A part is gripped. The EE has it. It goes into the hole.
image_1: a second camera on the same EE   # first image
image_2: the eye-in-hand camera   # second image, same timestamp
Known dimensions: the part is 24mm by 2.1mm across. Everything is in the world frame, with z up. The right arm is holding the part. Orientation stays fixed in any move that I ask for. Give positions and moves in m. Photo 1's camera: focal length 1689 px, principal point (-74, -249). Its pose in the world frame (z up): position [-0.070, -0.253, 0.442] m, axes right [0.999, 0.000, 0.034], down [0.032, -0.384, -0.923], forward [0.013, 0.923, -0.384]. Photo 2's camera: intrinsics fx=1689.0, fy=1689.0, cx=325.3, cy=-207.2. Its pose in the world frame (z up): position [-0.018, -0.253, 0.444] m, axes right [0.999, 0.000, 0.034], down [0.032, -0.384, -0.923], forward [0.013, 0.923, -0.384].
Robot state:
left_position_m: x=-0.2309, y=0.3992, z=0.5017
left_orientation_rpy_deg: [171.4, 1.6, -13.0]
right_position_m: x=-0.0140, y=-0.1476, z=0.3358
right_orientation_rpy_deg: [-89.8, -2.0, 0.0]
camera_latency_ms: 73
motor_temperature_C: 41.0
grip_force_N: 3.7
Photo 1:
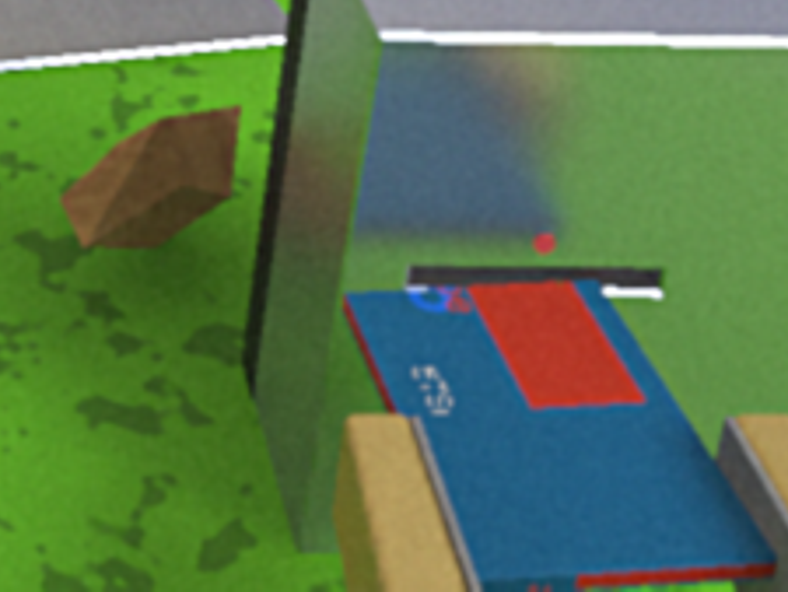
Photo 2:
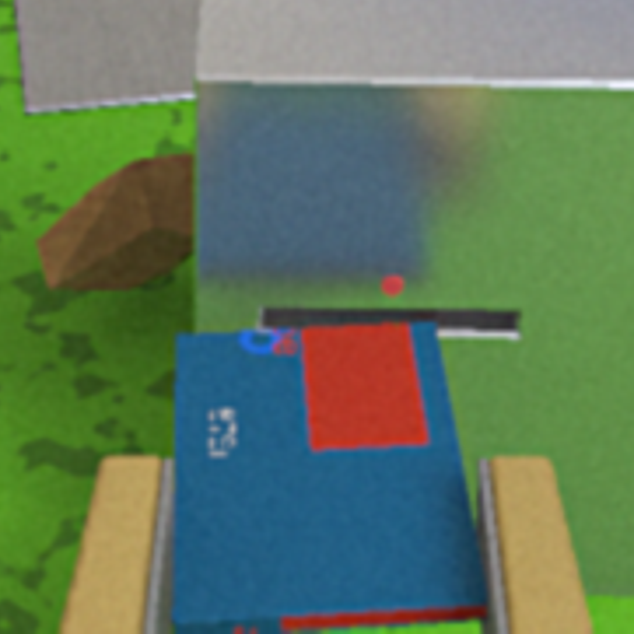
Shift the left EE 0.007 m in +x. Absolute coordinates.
x=-0.2239, y=0.3992, z=0.5017
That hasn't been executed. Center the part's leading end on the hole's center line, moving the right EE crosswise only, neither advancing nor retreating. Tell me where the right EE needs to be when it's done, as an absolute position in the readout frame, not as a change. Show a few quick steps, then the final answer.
Now at x=-0.0140, y=-0.1476, z=0.3358
Move by x=0.0081, y=0.0002, z=-0.0018
x: -0.0140 + 0.0081 = -0.0059
y: -0.1476 + 0.0002 = -0.1474
z: 0.3358 - 0.0018 = 0.3340
Answer: x=-0.0059, y=-0.1474, z=0.3340
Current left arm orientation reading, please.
[171.4, 1.6, -13.0]
